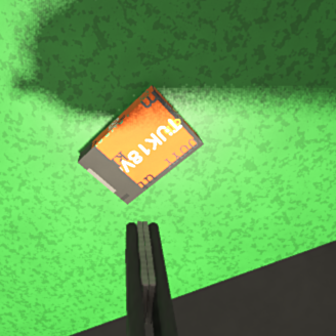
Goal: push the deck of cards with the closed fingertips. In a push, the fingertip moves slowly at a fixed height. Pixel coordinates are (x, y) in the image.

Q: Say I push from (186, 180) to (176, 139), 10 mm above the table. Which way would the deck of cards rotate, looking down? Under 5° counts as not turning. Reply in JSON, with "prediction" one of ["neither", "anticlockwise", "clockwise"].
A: {"prediction": "anticlockwise"}
